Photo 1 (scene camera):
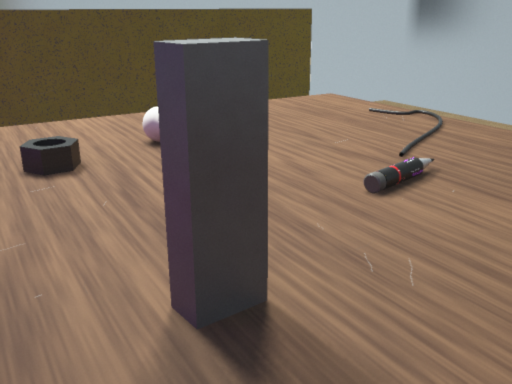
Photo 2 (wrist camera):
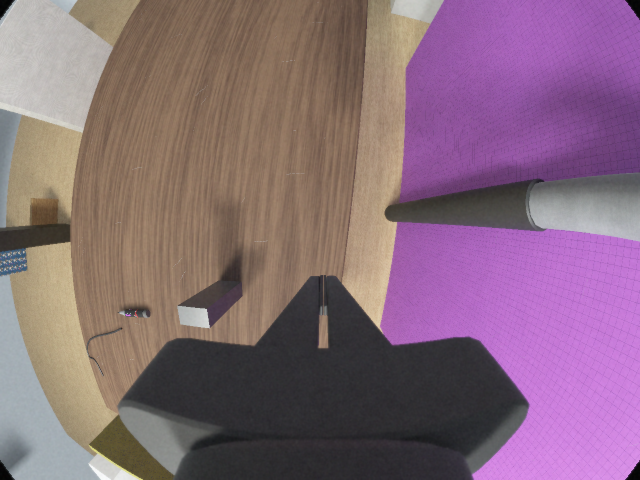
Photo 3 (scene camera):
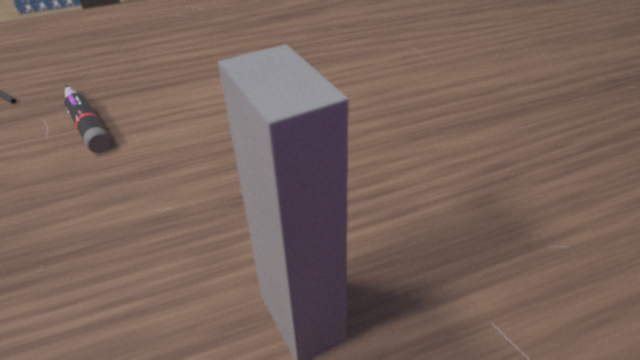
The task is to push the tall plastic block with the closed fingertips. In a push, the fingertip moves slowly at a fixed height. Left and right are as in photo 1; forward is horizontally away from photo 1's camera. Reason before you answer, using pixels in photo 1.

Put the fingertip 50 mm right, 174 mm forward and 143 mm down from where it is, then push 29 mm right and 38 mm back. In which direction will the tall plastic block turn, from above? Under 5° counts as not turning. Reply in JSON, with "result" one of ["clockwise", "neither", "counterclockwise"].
Center of mass: [216, 183]
Path: [190, 219] to [247, 252]
Looking along the push, its line passes 17 mm left of the center of mass.
Pushing on the left turns it clockwise.
Answer: {"result": "clockwise"}
